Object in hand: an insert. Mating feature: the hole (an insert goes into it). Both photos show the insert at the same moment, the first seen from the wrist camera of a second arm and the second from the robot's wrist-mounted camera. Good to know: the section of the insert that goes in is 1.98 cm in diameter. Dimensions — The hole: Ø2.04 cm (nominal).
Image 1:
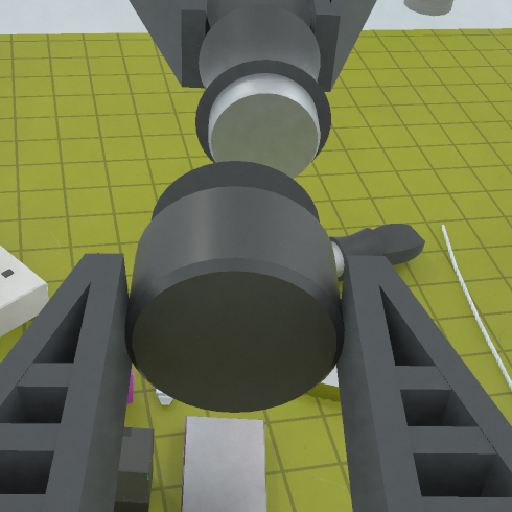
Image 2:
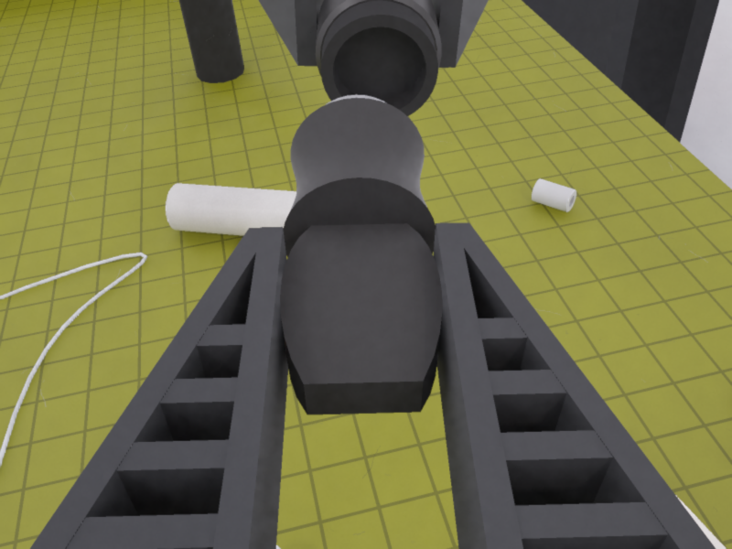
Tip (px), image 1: (264, 142)
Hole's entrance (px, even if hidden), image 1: (235, 233)
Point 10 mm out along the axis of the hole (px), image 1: (235, 194)
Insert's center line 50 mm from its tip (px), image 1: (256, 22)
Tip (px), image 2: (357, 139)
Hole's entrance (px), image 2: (379, 72)
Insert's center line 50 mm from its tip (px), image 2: (362, 337)
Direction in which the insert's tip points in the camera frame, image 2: [-0.02, -0.69, 0.72]
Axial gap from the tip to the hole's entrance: 26.3 mm
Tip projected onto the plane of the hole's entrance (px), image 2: (356, 73)
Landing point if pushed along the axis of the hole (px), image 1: (268, 235)

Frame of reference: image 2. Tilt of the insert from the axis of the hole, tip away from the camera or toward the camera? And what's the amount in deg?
0°

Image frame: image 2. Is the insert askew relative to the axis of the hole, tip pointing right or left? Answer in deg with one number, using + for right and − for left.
-1
